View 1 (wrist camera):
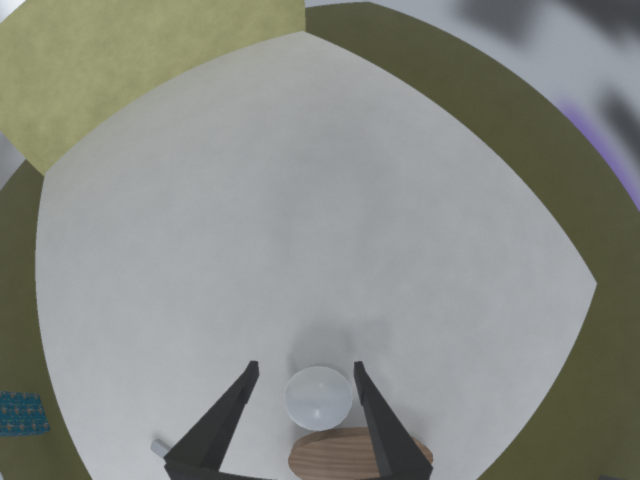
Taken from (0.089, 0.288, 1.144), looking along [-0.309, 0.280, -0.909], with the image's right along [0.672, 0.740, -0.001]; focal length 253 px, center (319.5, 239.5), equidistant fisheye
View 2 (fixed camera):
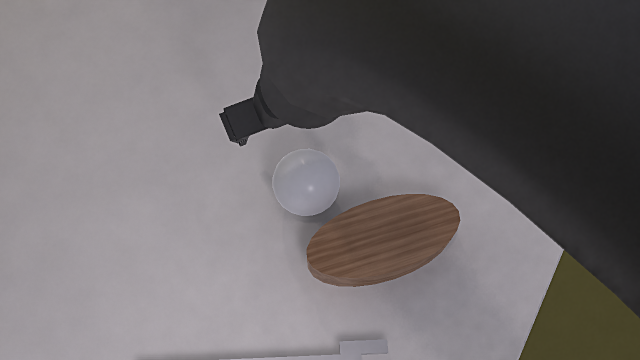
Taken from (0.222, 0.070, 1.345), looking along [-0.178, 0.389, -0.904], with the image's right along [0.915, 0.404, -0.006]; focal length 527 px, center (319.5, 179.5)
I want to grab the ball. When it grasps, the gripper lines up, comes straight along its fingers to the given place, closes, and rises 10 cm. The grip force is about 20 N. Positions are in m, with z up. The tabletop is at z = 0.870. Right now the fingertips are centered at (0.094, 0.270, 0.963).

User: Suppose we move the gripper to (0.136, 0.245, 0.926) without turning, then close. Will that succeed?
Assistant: No

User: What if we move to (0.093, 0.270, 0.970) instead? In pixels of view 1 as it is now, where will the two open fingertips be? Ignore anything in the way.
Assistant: (255, 367) and (353, 368)

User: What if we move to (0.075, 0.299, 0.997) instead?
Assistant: (261, 317) and (374, 316)
